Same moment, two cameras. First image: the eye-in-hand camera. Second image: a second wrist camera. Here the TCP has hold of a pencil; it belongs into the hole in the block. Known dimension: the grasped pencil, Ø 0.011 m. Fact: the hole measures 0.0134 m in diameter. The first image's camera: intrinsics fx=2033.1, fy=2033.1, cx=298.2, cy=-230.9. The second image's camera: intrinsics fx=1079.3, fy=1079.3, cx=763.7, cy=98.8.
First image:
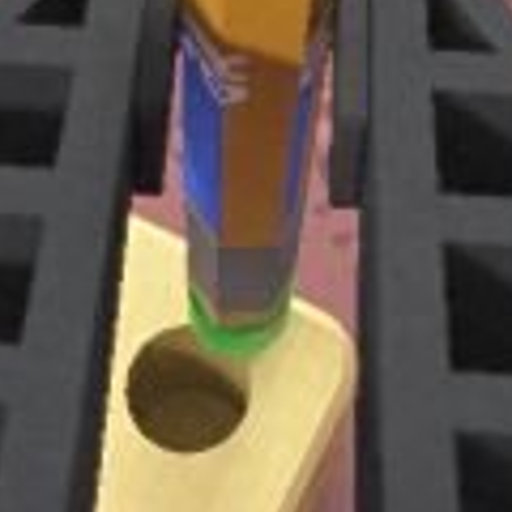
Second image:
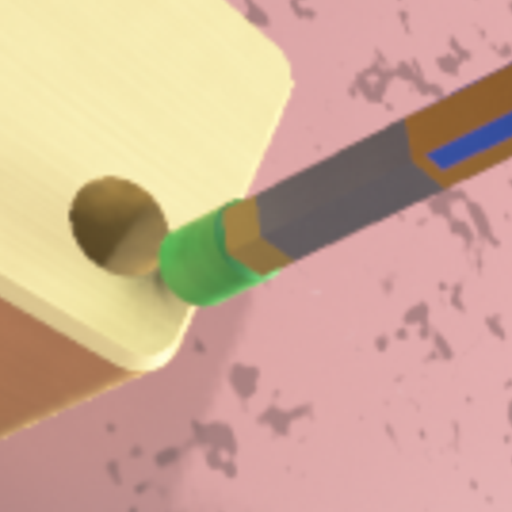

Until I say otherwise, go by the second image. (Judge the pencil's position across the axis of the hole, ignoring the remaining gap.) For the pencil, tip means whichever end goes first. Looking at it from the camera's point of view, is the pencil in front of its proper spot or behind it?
behind
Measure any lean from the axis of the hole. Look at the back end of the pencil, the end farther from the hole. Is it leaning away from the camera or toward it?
Toward it
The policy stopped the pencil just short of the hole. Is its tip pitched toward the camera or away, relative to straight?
Its tip is pitched away from the camera.
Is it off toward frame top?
No
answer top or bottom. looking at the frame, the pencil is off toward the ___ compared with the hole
bottom
